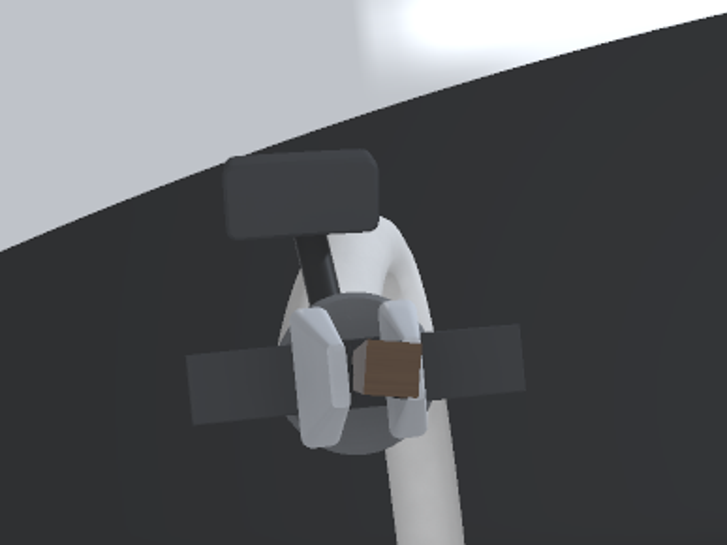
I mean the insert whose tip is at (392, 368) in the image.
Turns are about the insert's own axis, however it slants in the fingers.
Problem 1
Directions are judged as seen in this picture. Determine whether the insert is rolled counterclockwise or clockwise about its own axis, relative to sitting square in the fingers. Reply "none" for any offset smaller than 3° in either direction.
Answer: clockwise
